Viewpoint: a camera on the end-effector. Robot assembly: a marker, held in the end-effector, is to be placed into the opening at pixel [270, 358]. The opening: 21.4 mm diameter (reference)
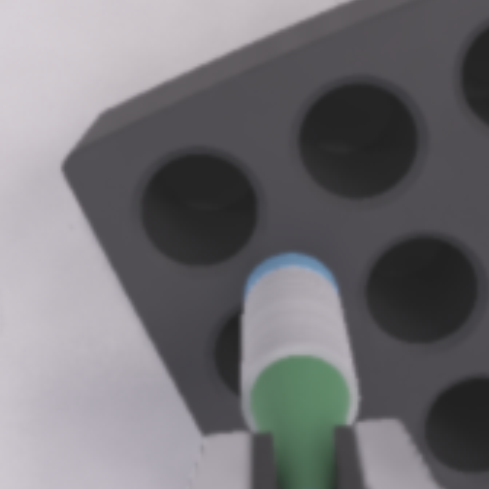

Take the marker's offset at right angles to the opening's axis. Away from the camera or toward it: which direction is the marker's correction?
Away from the camera.
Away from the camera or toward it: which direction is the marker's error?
Toward the camera.
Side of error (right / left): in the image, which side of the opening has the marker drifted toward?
Right
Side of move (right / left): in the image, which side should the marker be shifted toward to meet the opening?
Left
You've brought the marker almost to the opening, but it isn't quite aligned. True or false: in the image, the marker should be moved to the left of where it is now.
True
